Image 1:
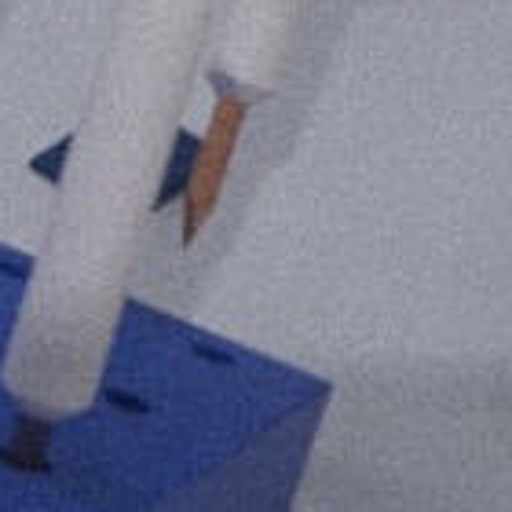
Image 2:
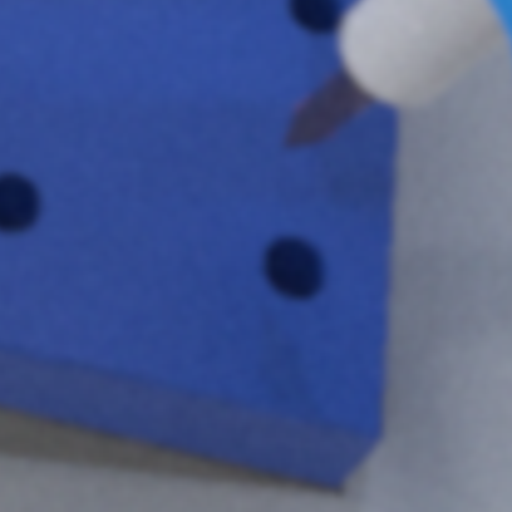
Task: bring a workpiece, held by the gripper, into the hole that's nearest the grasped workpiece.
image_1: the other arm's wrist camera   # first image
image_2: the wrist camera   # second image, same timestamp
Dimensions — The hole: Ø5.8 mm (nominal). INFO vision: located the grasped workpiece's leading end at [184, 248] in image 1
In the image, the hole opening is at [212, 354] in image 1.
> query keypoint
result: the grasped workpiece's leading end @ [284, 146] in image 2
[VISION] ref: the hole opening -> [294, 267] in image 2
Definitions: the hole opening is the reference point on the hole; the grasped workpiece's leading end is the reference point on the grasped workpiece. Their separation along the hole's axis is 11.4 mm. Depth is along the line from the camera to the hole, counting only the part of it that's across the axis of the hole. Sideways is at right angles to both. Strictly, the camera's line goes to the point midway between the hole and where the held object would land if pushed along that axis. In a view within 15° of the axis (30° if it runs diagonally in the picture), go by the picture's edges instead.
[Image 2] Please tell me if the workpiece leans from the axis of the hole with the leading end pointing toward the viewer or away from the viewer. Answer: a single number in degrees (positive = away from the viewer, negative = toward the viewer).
-9

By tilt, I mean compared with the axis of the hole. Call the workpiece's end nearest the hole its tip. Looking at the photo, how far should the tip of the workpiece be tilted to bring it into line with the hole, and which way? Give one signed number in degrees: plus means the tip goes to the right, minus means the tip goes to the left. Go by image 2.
12°

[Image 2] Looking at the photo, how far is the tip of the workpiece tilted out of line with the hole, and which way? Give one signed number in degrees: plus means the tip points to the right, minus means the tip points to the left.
-12°

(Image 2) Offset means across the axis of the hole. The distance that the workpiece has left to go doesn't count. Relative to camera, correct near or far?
Near
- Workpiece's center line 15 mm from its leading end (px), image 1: [226, 121]
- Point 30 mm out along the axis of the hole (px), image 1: [293, 109]
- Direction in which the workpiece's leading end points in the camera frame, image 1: [-0.32, 0.95, 0.03]
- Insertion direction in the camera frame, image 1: [-0.29, 0.92, 0.27]
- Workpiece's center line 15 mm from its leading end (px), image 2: [365, 76]
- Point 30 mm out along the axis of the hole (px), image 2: [371, 140]
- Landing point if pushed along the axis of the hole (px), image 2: [261, 193]
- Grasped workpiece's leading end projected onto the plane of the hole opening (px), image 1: [154, 340]

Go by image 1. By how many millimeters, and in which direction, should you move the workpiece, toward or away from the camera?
1.7 mm away from the camera

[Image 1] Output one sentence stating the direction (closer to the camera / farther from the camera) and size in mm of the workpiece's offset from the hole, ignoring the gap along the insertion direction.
The workpiece is 1.7 mm closer to the camera.
